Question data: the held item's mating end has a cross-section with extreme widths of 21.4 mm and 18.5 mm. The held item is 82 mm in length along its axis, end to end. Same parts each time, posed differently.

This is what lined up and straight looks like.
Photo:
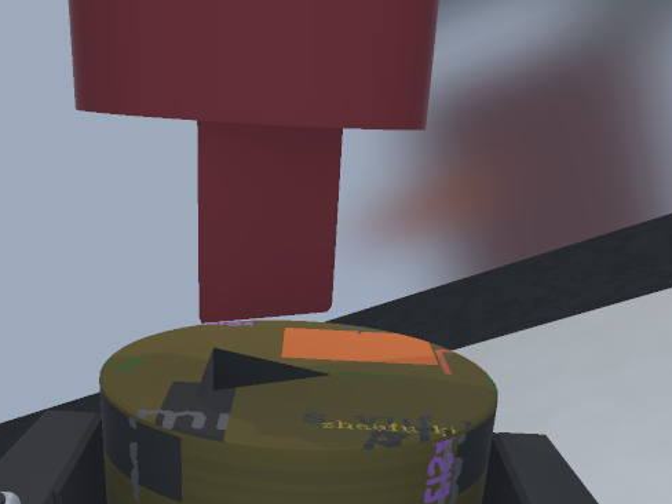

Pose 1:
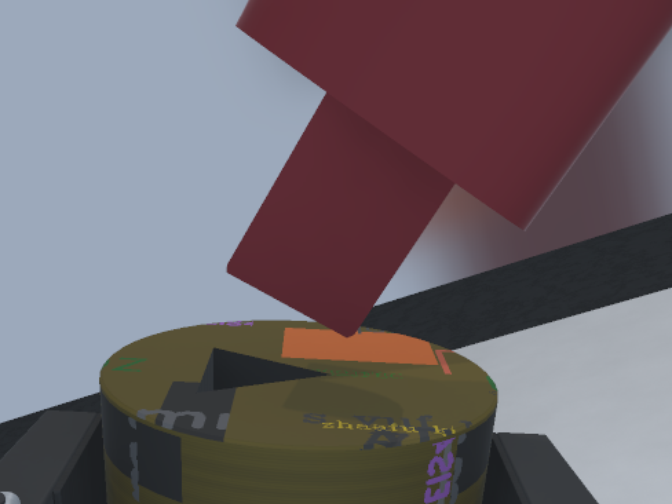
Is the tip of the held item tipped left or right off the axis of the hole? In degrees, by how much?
29° left

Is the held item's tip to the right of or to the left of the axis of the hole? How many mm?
4.8 mm right

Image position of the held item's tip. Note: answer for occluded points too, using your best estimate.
[281, 291]

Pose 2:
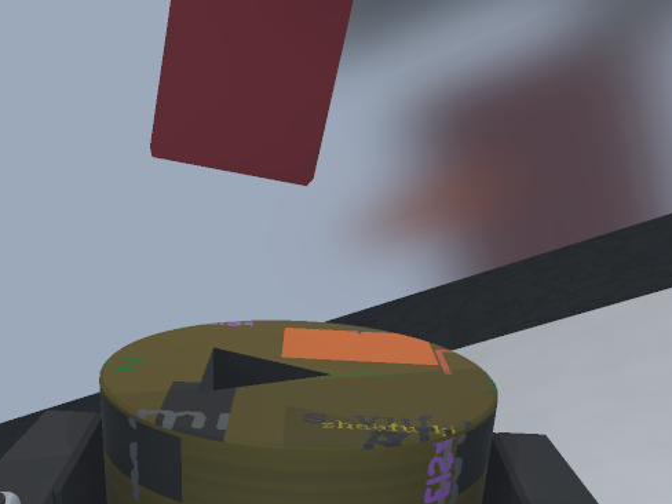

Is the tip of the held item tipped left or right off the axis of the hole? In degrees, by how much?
10° left

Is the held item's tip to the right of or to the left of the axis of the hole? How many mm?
4.9 mm left

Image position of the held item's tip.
[213, 162]

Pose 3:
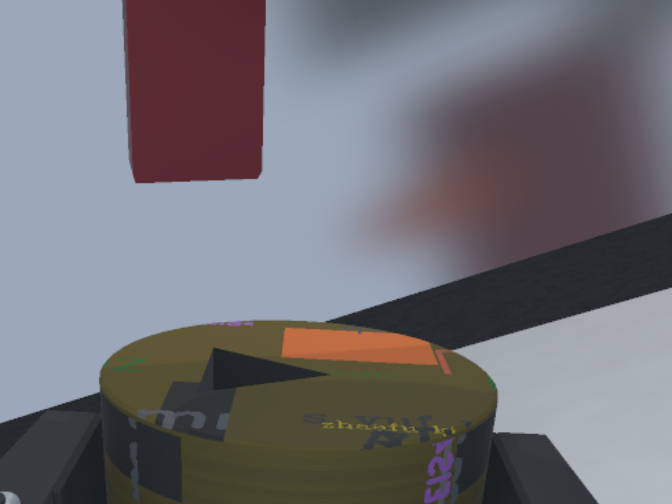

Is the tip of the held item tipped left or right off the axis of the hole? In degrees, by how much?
0°

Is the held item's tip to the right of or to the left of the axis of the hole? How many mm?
10.6 mm left

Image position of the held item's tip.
[175, 176]

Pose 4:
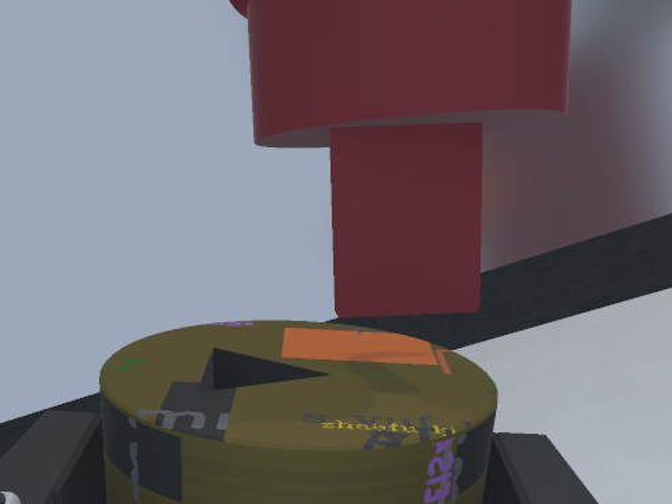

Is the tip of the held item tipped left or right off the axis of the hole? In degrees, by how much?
5° right

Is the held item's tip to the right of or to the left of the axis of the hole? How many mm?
23.1 mm right

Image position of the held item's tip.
[401, 312]

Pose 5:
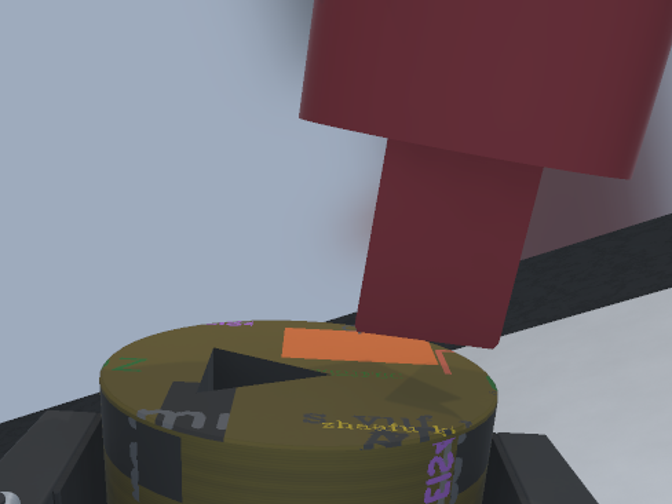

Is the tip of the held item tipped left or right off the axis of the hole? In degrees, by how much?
6° left

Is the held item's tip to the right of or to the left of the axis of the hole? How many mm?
25.5 mm right

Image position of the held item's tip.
[418, 329]

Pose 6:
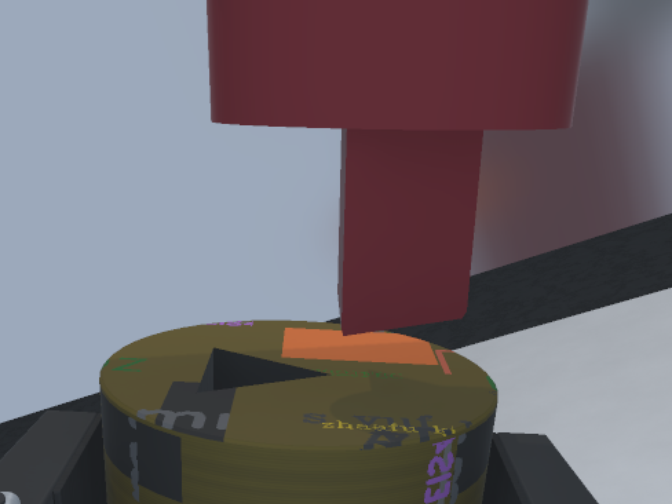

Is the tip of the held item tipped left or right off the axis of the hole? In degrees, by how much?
2° right

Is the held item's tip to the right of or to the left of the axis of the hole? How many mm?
19.6 mm right

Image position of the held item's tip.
[381, 317]

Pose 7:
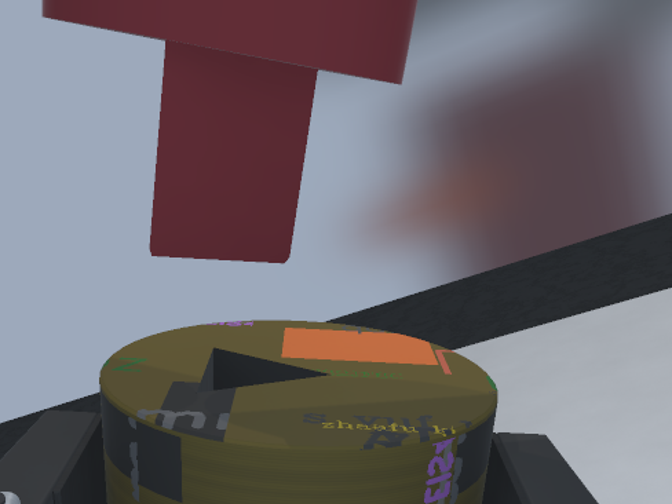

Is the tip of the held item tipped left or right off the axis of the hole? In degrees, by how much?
6° left

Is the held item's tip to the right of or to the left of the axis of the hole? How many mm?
6.6 mm left

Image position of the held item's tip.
[204, 249]
